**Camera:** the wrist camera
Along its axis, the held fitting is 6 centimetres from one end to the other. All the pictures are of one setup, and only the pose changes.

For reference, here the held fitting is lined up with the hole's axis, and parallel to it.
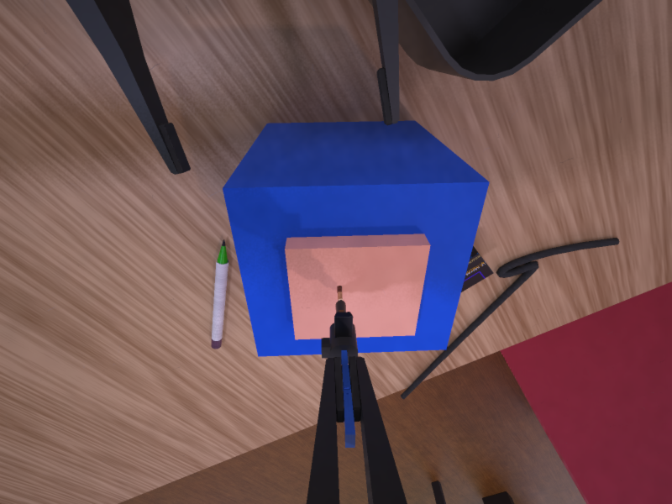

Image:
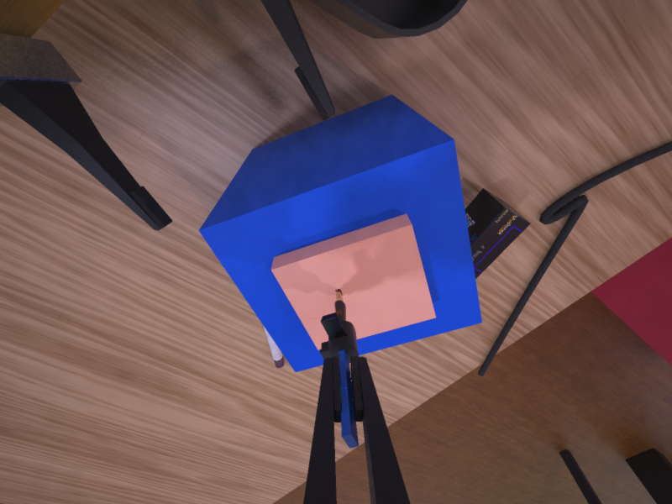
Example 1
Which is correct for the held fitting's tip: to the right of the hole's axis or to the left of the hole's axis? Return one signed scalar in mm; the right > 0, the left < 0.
0
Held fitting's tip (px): (339, 295)
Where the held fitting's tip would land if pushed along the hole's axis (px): (339, 292)
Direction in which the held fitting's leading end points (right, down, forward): [-0.04, -0.55, 0.84]

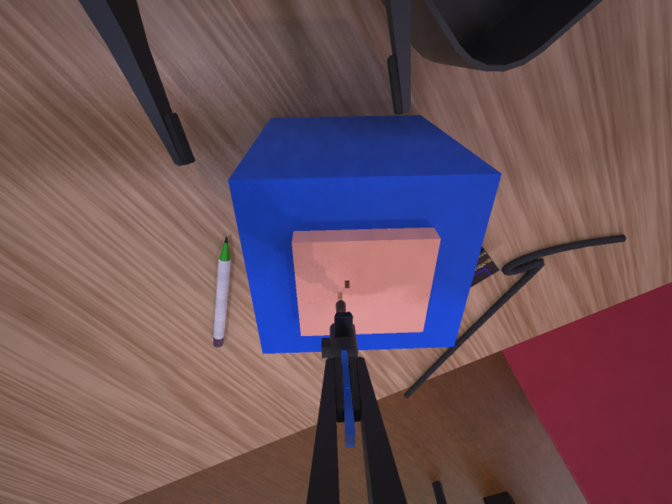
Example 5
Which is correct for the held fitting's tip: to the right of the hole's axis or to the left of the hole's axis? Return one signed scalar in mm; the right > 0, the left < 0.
-3
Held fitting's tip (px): (339, 295)
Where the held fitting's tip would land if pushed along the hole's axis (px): (339, 291)
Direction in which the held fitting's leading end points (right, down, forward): [-0.04, -0.54, 0.84]
